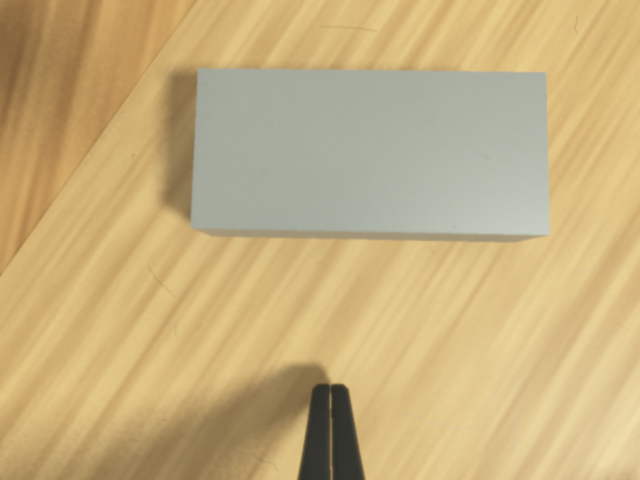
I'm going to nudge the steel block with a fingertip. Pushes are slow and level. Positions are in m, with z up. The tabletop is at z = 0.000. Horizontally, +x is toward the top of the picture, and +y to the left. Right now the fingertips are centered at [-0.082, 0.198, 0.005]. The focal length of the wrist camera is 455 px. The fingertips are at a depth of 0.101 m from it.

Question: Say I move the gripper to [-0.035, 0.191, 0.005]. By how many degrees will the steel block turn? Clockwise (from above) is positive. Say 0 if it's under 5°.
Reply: 0

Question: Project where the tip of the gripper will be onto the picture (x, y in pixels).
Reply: [360, 184]

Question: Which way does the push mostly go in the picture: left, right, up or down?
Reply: up

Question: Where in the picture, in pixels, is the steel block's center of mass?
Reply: [366, 161]

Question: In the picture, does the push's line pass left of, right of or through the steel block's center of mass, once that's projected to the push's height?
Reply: Through it
